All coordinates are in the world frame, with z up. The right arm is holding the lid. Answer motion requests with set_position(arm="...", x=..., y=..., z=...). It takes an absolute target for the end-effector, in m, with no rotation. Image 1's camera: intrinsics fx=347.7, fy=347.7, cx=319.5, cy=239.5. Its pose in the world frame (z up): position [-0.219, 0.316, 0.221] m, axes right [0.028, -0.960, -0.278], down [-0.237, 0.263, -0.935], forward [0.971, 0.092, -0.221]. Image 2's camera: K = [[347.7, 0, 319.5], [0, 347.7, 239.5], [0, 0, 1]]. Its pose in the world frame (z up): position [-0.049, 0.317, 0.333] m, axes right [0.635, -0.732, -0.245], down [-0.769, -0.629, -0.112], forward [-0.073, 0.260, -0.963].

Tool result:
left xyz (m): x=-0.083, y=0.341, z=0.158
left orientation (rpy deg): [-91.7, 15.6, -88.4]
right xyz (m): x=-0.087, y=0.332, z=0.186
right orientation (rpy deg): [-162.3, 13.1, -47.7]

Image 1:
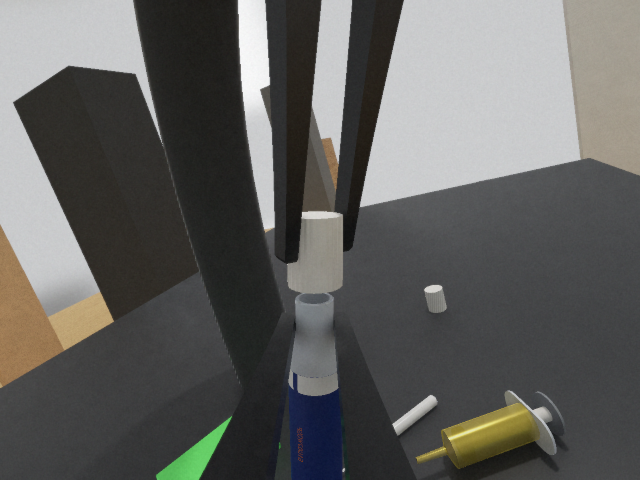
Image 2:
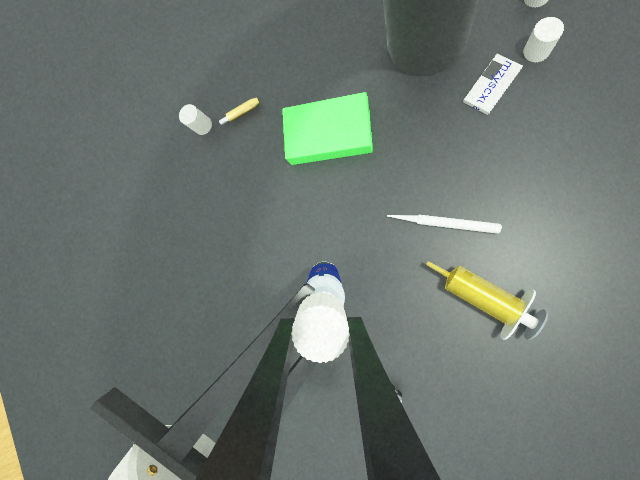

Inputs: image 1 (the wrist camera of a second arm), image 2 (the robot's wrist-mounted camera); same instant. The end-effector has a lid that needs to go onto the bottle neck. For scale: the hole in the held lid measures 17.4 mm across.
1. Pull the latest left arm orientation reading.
[-91.7, 15.6, -88.4]

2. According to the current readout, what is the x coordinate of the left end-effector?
-0.083 m

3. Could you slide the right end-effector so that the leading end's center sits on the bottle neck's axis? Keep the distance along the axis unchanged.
set_position(arm="right", x=-0.085, y=0.333, z=0.186)
